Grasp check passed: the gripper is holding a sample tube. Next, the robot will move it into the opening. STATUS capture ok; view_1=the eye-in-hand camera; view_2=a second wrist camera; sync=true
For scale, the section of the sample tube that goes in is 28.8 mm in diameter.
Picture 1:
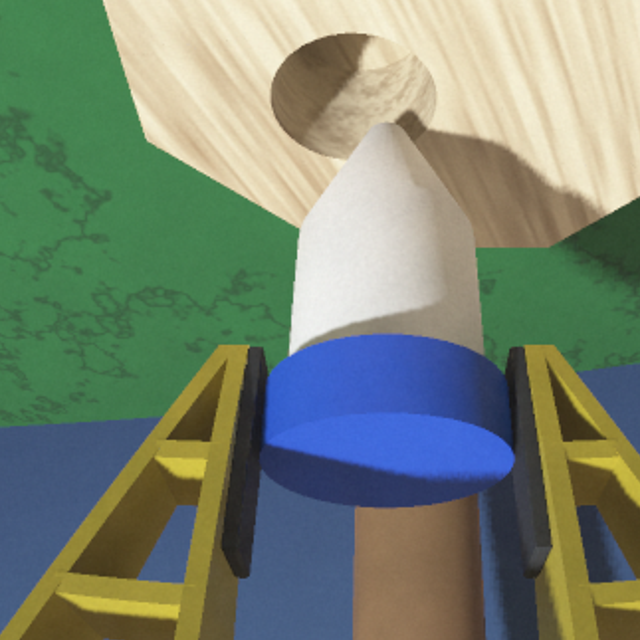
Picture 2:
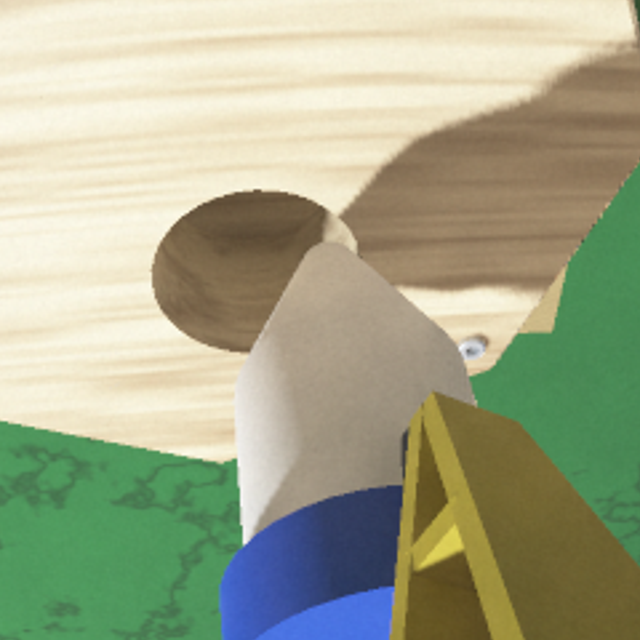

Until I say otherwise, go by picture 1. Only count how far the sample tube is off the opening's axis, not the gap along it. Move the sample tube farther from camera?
No
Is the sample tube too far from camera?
Yes
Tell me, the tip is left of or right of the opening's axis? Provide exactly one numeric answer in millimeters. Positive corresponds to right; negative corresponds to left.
6.2
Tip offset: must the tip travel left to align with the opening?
yes
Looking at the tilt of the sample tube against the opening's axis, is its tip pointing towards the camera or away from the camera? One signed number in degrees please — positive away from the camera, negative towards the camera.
0
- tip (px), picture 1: (386, 136)
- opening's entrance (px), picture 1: (353, 101)
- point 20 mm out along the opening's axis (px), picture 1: (349, 180)
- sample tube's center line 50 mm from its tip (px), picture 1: (386, 372)
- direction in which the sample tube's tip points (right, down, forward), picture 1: [0.00, -0.81, 0.59]
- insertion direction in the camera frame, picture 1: [0.00, -0.81, 0.59]
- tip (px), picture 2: (328, 261)
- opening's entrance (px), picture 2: (256, 276)
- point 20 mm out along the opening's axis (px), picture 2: (265, 376)
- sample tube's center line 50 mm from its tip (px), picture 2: (379, 554)
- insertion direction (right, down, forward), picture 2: [-0.13, -0.75, 0.65]
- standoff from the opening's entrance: 0.2 mm
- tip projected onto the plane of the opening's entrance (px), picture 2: (328, 261)
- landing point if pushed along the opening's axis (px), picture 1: (386, 135)
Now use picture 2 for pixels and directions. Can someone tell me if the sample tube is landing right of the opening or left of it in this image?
It's landing right of it.
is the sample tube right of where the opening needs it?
yes
